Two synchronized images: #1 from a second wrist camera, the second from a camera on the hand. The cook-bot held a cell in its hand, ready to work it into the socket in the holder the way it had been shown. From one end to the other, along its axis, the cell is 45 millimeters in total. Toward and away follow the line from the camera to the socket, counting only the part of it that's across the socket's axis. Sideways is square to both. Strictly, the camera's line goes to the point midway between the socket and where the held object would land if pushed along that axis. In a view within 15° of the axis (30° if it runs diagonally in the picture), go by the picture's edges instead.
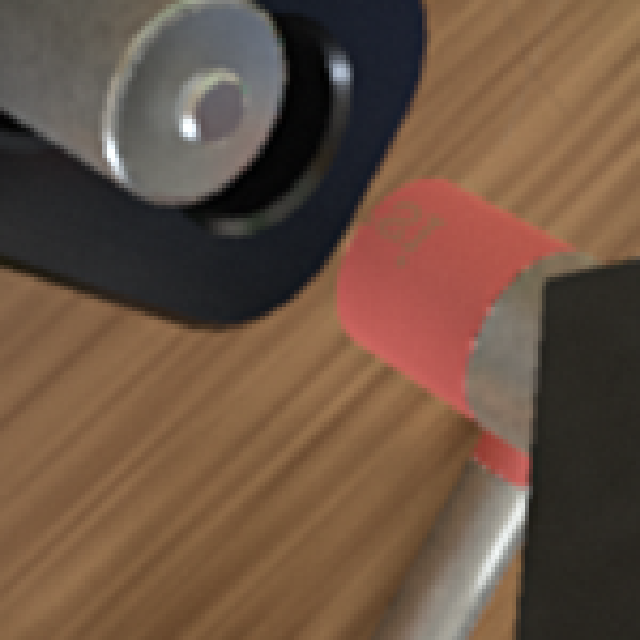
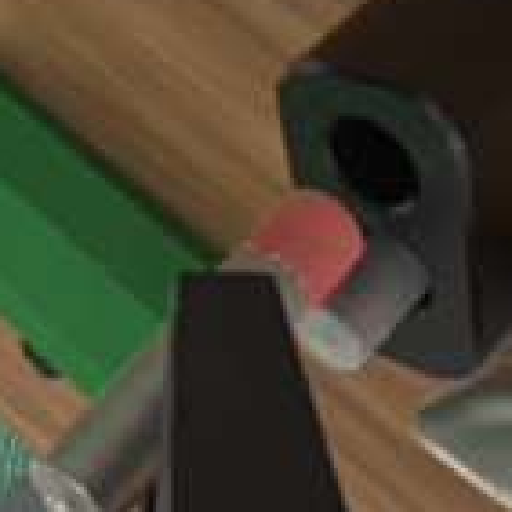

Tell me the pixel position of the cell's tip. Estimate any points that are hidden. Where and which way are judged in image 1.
[403, 262]
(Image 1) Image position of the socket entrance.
[261, 125]
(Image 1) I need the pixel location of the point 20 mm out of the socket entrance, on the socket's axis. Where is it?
[502, 254]
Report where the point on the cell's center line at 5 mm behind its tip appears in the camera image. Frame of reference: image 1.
[464, 298]
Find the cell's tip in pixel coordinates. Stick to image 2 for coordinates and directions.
[325, 223]
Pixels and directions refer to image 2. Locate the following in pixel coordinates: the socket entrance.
[369, 165]
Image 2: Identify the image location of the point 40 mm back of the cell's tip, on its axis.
[92, 474]
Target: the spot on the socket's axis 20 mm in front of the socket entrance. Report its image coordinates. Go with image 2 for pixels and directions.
[269, 265]
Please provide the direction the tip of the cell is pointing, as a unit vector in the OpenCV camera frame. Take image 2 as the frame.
[0.65, -0.65, 0.39]
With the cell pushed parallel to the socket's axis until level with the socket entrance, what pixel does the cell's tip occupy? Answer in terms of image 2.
[389, 159]
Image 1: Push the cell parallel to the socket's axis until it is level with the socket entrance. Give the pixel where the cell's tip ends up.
[258, 179]
